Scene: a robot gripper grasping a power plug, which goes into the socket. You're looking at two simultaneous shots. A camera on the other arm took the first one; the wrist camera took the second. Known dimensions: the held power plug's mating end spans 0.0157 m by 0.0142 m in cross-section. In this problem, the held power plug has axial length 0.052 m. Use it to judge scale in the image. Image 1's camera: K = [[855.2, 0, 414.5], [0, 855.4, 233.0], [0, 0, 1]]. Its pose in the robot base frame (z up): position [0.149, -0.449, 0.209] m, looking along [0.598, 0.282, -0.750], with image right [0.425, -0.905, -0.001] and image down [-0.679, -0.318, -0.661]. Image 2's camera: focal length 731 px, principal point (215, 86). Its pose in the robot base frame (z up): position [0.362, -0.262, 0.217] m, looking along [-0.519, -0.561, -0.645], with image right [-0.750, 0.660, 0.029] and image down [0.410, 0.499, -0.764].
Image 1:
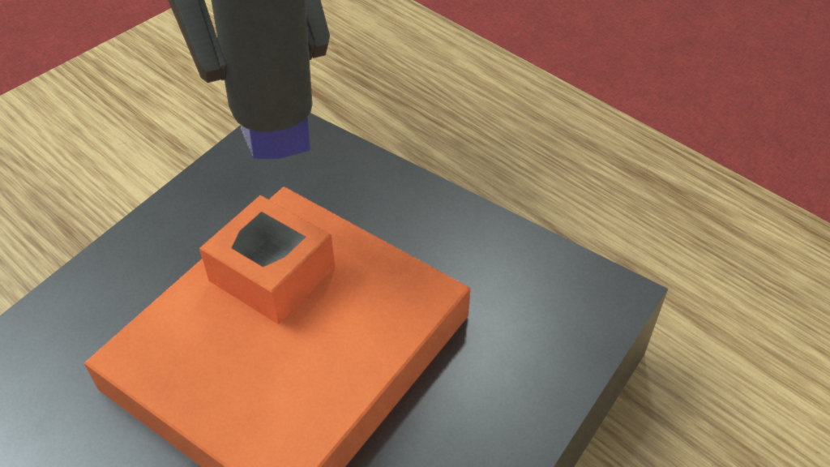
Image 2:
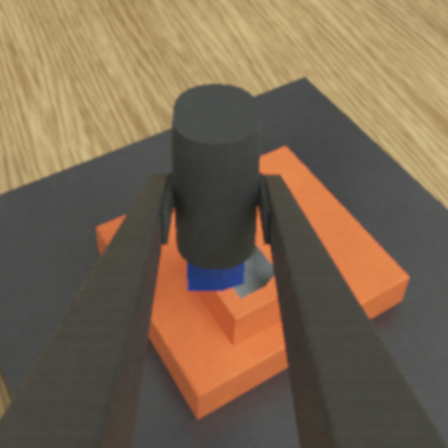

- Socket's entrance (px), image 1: (265, 240)
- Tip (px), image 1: (274, 138)
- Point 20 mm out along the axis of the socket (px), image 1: (254, 187)
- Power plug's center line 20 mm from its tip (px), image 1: (267, 78)
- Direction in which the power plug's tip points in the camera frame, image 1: [-0.04, 0.64, 0.77]
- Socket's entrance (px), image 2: (246, 268)
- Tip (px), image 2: (215, 266)
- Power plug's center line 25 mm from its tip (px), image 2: (215, 199)
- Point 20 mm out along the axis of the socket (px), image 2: (250, 224)
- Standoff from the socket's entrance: 20.6 mm
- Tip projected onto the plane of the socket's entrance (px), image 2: (213, 311)
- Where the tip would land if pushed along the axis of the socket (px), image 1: (283, 193)

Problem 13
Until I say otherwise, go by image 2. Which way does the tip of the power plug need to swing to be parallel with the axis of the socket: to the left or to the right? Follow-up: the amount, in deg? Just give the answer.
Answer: 1.9° left

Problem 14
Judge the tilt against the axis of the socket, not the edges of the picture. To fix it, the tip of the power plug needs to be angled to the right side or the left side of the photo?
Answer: It needs to be angled to the left side.

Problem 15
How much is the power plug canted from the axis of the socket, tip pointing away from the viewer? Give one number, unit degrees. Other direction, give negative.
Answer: -2.3

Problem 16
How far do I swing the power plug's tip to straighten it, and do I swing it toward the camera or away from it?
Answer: 2.3°, away from the camera

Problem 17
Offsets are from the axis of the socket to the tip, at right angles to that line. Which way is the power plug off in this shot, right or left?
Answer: It's off to the left.

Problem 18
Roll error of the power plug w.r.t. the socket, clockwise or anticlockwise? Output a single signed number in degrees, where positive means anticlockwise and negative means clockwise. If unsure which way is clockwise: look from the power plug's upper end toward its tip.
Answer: -31.3

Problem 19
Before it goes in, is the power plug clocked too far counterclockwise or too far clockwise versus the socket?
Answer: clockwise

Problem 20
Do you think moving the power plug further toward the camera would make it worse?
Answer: Yes
